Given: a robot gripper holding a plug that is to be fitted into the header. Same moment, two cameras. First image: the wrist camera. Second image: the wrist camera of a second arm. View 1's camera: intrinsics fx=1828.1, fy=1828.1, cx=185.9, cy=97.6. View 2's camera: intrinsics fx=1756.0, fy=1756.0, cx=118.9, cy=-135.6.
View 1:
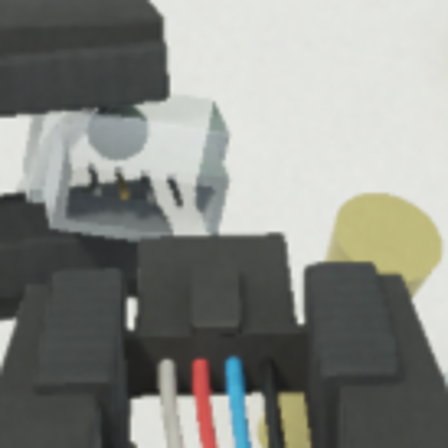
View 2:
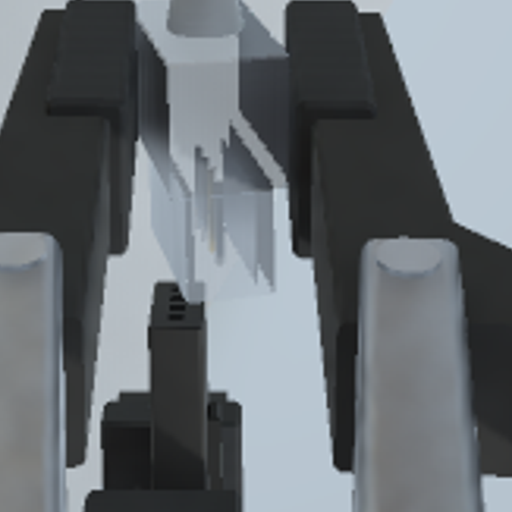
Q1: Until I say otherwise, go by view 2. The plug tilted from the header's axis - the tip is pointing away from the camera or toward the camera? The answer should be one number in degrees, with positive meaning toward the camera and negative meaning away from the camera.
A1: -8
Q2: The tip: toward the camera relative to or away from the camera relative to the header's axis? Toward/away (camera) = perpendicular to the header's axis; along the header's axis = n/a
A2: Away
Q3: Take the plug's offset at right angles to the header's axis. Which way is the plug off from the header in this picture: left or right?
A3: left
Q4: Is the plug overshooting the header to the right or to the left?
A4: left
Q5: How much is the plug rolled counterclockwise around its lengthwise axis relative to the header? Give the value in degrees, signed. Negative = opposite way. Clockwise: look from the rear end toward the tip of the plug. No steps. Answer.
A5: 13
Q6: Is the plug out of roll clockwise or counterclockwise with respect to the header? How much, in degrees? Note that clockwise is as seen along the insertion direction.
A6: Counterclockwise, 13°
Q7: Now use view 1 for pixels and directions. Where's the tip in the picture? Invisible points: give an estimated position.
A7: (213, 258)
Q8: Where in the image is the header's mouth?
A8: (140, 203)
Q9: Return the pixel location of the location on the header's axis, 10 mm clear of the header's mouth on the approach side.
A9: (151, 238)
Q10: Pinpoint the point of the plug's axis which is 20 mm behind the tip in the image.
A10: (216, 342)
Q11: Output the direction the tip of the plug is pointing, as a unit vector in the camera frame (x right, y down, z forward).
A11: [0.00, -0.30, 0.95]
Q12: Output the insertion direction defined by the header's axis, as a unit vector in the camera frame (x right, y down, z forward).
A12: [-0.13, -0.30, 0.94]
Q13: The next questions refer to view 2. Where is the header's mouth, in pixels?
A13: (210, 259)
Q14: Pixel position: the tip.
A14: (177, 303)
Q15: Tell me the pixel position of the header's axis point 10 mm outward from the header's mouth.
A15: (212, 352)
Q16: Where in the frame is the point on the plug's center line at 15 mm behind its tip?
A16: (181, 444)
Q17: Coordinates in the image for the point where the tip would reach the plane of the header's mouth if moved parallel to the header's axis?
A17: (175, 232)
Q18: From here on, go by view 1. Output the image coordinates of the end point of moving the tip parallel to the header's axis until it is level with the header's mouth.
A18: (202, 230)
